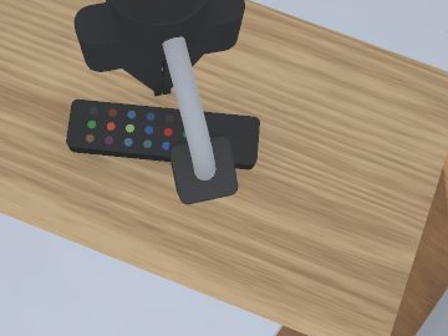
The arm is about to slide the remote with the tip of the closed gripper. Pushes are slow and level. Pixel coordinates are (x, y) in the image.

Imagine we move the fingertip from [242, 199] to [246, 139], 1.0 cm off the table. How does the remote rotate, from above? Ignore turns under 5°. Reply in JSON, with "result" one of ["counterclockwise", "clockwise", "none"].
{"result": "counterclockwise"}
